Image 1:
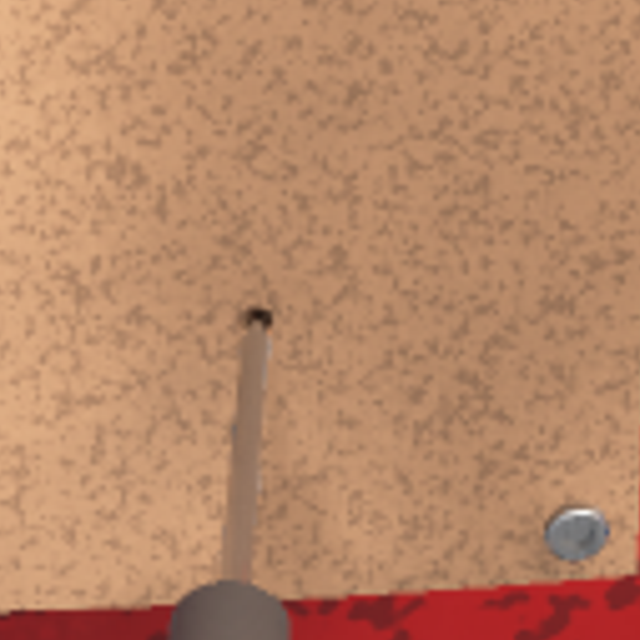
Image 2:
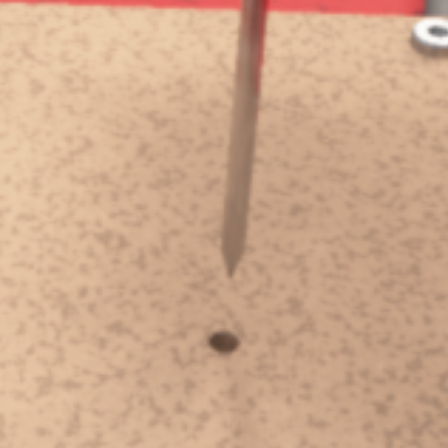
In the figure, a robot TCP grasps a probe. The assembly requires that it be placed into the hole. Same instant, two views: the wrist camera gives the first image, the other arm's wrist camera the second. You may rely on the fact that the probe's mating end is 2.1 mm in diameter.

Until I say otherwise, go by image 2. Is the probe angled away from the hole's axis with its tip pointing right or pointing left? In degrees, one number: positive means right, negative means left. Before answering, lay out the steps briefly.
Tip at (230, 277)
20 mm back along its center line: (247, 83)
If it were straight, that would be at (266, 84)
The difference has a component of 18.6 px left
At about 12.84 px/mm, that's 18.6 / 12.84 = 1.4 mm
Its back end leans asin(1.4 / 20) = 4° that way, so its tip points right
Final answer: +4

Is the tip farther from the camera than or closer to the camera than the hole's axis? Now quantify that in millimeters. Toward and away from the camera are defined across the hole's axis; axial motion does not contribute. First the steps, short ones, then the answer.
Image 2: tip at (230, 277), hole at (223, 342)
Image 1: tip at (257, 321), hole at (255, 323)
Let g be the gap along the axis, d the offset away from image 2's camera, and s the offset to the right in image 2
s ≈ -0.5 mm
In image 2 it looks 5.7 mm out along the axis: 0.75 g + 0.66 d = 5.7
In image 1 it looks -0.1 mm out along the axis: 0.47 g - 0.86 d + 0.19 s = -0.1
Solving: g = 5.1 mm, d = 2.8 mm
Final answer: 2.8 mm farther
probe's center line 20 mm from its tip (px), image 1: (245, 456)
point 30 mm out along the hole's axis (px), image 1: (270, 527)
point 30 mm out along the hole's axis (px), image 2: (279, 50)
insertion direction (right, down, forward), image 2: [0.01, 0.71, 0.70]
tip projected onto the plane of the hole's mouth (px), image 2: (222, 320)
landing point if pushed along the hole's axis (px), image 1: (254, 291)
